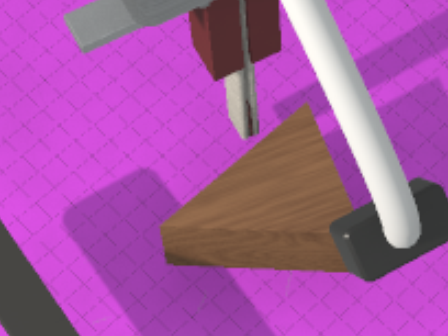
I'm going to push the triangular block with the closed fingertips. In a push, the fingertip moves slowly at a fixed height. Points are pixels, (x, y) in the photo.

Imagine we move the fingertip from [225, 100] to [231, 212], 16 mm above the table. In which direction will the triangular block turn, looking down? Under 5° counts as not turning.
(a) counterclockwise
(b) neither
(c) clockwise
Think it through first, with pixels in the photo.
In the photo, it goes mostly down.
The center of mass is at [278, 206].
The push's line passes left of the center of mass.
Pushing down, left of the center of mass, turns it counterclockwise.
Answer: a
